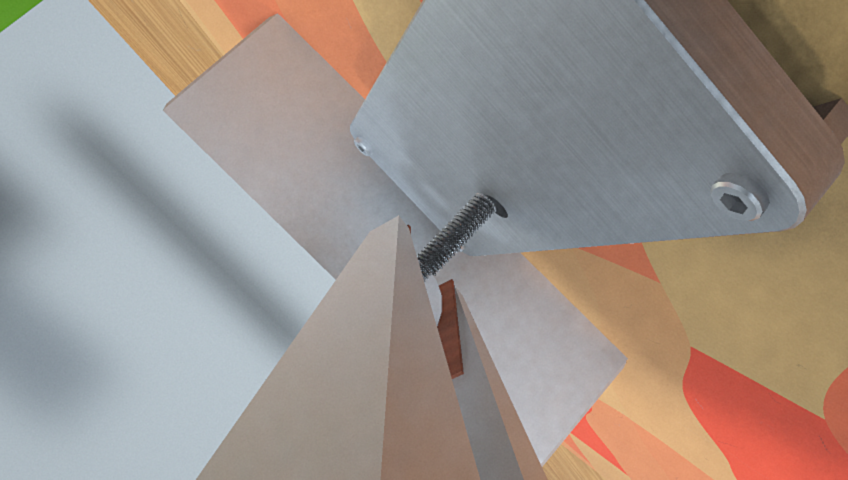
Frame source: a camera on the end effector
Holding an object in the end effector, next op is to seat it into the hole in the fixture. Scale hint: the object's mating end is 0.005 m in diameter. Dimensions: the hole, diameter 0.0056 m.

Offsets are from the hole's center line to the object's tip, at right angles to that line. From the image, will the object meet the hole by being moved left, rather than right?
No
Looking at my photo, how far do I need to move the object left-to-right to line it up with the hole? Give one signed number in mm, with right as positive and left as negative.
+2 mm
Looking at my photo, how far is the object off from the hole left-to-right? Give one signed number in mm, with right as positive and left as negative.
-2 mm
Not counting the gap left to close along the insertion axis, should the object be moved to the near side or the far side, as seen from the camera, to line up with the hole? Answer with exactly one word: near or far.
near
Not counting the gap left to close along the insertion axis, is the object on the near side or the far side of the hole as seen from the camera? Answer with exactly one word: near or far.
far
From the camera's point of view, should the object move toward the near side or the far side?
Toward the near side.
